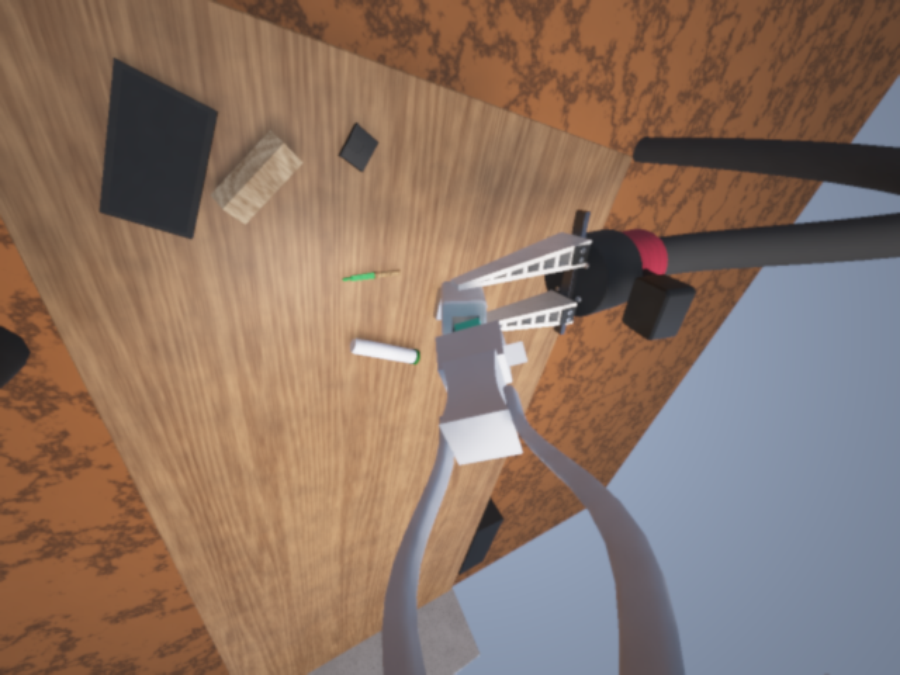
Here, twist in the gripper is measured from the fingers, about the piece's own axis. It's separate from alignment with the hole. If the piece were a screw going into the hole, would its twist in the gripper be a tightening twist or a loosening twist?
It would be a tightening twist of 15 degrees.
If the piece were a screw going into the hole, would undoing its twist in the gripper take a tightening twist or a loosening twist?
It would take a loosening twist of 15 degrees.
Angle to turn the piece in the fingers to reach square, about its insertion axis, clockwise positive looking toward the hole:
-15°
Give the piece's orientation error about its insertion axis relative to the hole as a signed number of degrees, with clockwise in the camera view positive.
-17°
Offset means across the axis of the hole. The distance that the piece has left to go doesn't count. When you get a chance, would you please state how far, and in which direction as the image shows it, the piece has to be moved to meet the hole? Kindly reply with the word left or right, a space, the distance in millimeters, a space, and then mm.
left 3 mm
